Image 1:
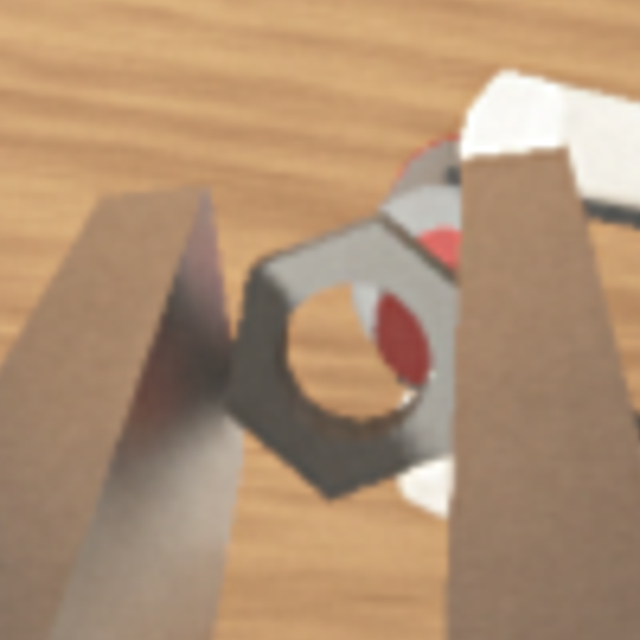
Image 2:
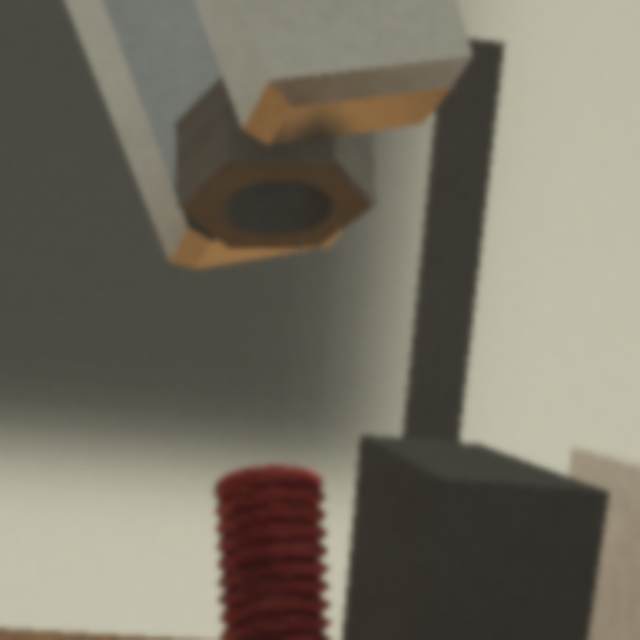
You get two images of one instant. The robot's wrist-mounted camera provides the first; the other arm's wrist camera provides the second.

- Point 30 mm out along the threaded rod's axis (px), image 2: [251, 80]
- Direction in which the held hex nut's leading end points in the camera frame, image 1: [0.00, 0.08, 1.00]
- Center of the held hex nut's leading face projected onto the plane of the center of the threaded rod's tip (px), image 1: [385, 290]
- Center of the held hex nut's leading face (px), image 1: [361, 342]
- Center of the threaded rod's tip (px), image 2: [269, 481]
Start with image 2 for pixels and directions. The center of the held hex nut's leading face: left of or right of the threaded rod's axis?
Right
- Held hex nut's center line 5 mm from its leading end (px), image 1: [355, 356]
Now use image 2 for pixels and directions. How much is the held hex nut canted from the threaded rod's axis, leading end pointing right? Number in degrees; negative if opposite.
-0.2
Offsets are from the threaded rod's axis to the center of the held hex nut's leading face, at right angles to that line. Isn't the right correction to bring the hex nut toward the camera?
Yes
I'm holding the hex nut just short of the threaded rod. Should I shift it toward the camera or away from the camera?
I should shift it toward the camera.
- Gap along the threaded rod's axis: 22.0 mm
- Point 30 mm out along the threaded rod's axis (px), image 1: [407, 410]
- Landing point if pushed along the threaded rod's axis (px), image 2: [290, 495]
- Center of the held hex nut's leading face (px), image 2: [277, 209]
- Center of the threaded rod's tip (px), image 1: [432, 326]
